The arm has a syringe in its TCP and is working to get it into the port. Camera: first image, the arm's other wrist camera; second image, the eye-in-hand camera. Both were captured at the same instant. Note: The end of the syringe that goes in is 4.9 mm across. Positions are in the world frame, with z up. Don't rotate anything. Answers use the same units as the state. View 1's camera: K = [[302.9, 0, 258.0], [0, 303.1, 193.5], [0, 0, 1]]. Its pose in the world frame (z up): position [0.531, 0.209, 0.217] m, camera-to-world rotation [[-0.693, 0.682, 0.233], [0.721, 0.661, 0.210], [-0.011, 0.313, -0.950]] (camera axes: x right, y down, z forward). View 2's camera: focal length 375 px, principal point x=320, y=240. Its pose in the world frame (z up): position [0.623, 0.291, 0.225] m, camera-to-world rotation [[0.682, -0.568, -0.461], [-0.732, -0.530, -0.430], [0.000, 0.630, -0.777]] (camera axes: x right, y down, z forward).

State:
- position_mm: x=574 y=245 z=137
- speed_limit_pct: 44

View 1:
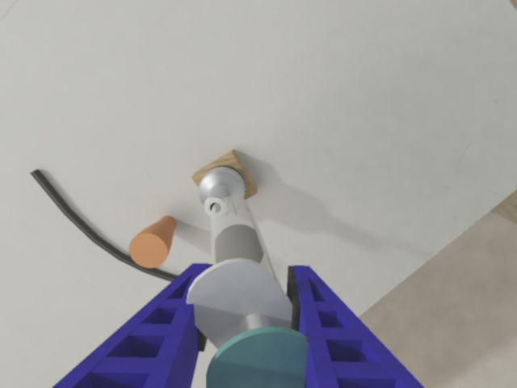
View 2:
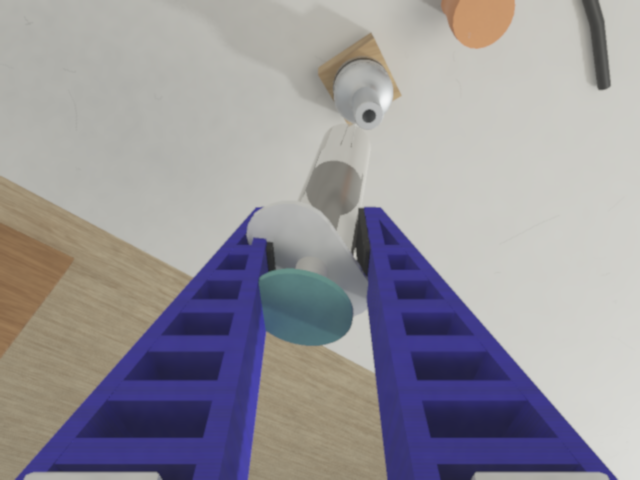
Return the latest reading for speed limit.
44%
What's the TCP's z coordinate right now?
137 mm
